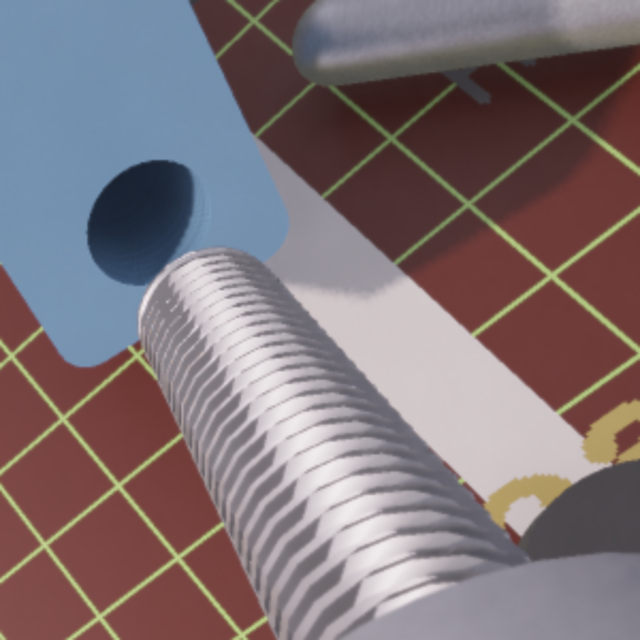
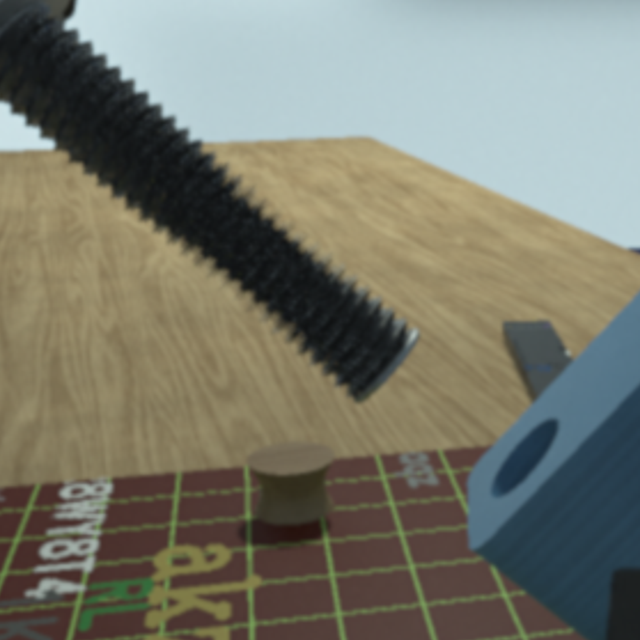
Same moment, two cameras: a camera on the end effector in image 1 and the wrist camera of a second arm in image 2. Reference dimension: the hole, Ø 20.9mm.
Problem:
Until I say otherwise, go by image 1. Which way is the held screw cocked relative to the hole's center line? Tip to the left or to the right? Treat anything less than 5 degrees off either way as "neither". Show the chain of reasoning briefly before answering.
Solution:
Tip at (204, 312)
50 mm back along its center line: (314, 481)
If it were straight, that would be at (331, 480)
The difference has a component of 16.0 px to the left
At about 9.8 px/mm, that's 16.0 / 9.8 = 1.6 mm
Its tail end leans asin(1.6 / 50) = 2° that way, so its tip points to the right
So: neither
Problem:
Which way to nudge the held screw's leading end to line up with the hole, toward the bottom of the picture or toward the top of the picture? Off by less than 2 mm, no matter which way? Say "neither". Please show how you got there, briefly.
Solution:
Tip at (204, 312), hole at (148, 225)
Gap along the axis ≈ 33.2 mm
Pushed straight in, it lands at (154, 246)
Its miss has a component of 21.4 px toward the bottom of the picture
Scale that way ≈ 6.05 px/mm
Offset = 21.4 / 6.05 = 3.5 mm
So: Up
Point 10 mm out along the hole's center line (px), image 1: (161, 241)
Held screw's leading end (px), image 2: (389, 368)
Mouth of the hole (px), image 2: (524, 457)
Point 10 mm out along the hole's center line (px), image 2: (488, 427)
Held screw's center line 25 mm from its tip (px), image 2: (292, 285)
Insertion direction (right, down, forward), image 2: [0.73, 0.63, 0.27]
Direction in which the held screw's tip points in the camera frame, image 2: [0.72, 0.65, 0.24]
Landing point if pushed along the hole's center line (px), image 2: (511, 469)
